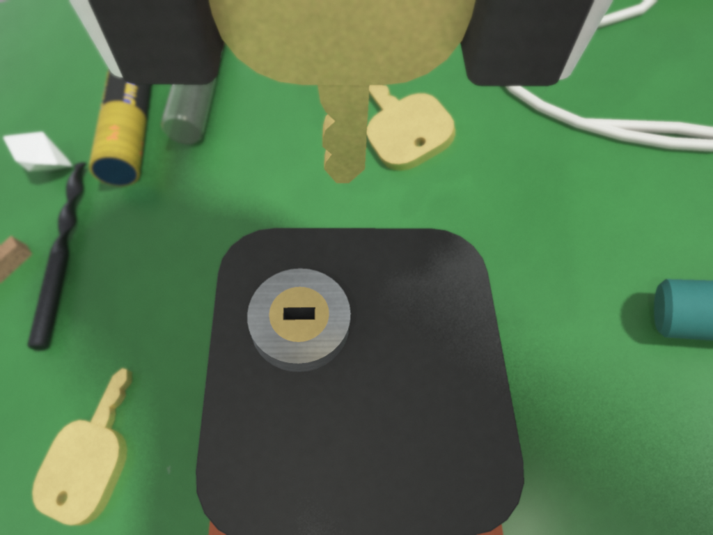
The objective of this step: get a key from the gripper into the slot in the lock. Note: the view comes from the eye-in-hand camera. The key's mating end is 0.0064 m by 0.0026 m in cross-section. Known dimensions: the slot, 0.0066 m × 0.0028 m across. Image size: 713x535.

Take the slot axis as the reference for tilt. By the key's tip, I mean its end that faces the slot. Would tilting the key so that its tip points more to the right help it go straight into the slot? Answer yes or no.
no

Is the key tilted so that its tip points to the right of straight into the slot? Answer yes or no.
yes

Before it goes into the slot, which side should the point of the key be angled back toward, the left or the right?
It should be angled back toward the left.

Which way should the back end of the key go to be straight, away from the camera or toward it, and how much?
Toward the camera, 2 degrees.

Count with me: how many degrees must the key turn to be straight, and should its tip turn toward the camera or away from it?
2 degrees, away from the camera.

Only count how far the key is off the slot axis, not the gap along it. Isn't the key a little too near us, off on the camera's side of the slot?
No

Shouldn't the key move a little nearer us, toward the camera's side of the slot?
Yes

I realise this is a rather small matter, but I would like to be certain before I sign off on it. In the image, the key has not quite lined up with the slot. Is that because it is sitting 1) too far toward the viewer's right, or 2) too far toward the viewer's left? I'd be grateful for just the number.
1

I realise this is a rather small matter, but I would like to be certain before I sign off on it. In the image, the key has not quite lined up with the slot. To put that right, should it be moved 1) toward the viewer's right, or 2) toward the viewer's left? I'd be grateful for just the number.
2

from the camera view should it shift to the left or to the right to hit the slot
to the left
